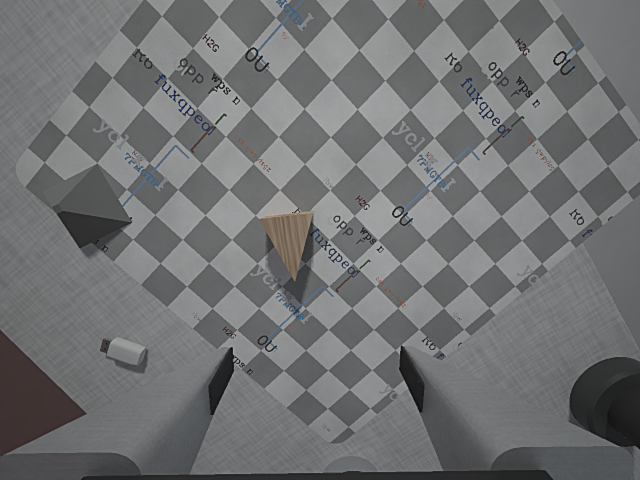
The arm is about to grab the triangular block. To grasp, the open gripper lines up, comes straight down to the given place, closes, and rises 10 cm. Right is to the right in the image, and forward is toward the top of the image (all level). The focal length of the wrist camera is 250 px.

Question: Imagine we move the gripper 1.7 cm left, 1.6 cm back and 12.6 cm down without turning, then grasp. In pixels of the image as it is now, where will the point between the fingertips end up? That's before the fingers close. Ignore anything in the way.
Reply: (298, 288)

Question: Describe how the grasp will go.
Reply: The fingers miss it, and close on air.

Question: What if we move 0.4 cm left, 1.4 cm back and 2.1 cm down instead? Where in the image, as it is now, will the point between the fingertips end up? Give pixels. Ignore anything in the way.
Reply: (308, 356)

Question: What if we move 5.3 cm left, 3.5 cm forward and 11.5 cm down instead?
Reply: (254, 235)
